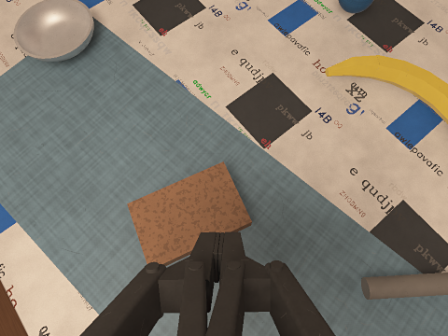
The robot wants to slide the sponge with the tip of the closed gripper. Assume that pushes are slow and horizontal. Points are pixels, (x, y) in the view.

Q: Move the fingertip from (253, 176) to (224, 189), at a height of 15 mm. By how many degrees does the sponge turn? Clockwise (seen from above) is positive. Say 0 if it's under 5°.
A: 0
